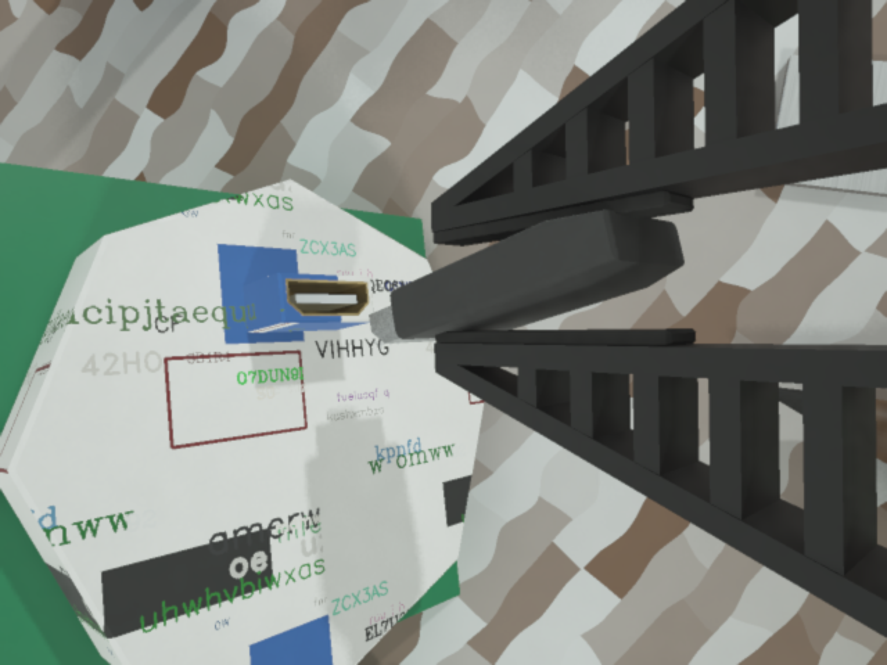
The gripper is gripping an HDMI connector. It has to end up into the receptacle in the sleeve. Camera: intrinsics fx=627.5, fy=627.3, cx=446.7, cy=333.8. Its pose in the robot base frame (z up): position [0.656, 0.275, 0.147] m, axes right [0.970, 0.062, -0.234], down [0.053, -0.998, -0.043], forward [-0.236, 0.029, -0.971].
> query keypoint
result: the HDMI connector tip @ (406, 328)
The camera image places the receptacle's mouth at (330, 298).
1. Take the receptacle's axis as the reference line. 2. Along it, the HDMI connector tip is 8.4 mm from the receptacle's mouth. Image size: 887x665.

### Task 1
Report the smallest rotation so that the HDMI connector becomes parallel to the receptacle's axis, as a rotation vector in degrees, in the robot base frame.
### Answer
[3, 1, -5]
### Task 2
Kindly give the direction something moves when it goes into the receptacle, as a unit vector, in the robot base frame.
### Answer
[-0.83, -0.14, -0.54]
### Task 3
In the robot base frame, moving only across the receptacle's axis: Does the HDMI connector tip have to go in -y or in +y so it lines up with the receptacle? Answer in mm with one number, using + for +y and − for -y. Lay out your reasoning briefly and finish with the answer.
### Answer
Move down in the image ≈ -7.5 mm, along [0.27, -0.95, -0.16]
Move away from the camera ≈ -6.7 mm, along [0.49, 0.27, -0.82]
y: -7.5 × -0.95 + -6.7 × 0.27 = 5.3 mm
Answer: 5.3
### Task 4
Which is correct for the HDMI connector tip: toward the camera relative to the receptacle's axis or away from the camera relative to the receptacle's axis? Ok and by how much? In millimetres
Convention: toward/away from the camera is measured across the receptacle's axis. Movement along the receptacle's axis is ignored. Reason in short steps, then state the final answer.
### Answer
Tip at (406, 328), receptacle at (330, 298)
Gap along the axis ≈ 8.4 mm
Pushed straight in, it lands at (374, 335)
Its miss has a component of 33.6 px away from the camera
Scale that way ≈ 5.05 px/mm
Offset = 33.6 / 5.05 = 6.7 mm
Answer: Away, 6.7 mm
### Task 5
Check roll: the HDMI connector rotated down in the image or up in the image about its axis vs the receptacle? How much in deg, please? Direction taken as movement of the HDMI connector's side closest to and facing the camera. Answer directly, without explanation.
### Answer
0 degrees
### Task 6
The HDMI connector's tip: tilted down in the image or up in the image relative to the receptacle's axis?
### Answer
Down
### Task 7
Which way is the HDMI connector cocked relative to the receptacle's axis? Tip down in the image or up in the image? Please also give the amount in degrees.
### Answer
Down, 6 degrees
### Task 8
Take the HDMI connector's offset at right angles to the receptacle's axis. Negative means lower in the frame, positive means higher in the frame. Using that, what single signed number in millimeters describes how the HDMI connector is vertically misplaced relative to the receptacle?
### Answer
-7.5 mm
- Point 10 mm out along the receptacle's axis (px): (367, 286)
